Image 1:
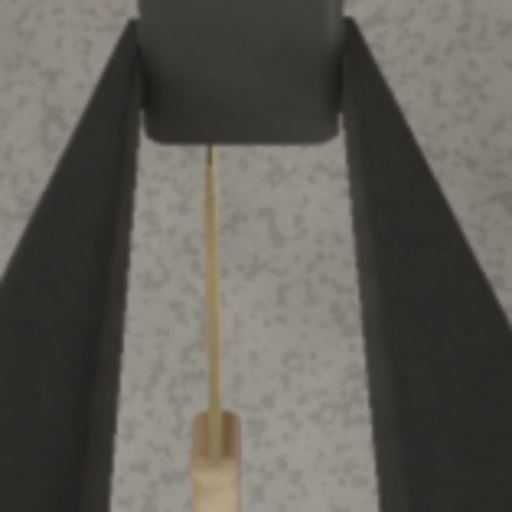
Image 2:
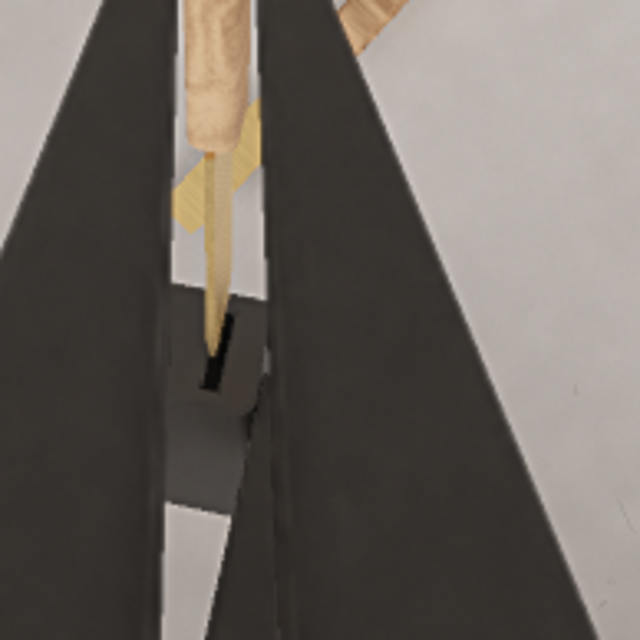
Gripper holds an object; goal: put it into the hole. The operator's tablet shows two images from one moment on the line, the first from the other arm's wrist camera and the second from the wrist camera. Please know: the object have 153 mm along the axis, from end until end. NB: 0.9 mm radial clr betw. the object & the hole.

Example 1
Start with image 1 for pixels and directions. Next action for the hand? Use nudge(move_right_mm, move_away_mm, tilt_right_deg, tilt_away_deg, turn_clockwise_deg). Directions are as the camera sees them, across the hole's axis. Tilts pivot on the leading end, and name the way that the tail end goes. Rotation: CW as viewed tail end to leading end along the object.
nudge(0.1, -0.6, 0, 0, 0)
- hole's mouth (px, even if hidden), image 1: [209, 104]
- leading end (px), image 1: [210, 142]
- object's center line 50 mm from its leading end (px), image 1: [214, 370]
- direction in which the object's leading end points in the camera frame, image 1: [-0.01, -0.90, -0.45]
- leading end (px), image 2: [219, 326]
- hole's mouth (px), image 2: [218, 348]
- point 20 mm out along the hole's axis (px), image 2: [218, 295]
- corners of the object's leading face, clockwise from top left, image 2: [224, 297], [228, 298], [214, 356], [210, 355]
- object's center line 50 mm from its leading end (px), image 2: [218, 178]
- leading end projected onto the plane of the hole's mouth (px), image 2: [219, 346]
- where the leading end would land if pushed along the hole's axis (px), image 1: [209, 102]
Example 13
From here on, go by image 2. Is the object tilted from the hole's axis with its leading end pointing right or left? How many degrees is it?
0°
